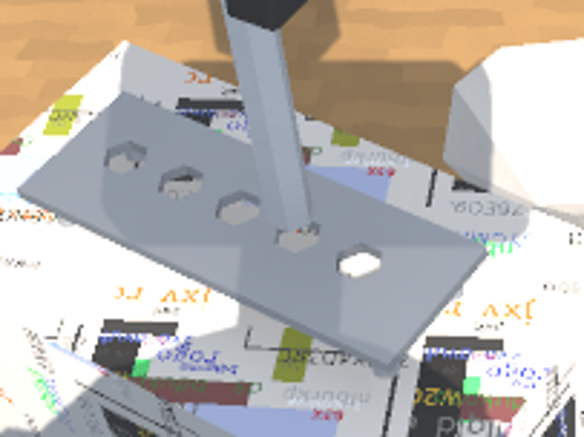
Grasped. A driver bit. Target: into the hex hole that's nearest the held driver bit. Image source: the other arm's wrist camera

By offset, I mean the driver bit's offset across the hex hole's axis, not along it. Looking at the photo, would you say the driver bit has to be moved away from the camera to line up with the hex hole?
Yes
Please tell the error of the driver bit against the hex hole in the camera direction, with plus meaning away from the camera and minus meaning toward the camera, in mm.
-2.9 mm
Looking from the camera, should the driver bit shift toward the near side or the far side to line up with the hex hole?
Far side
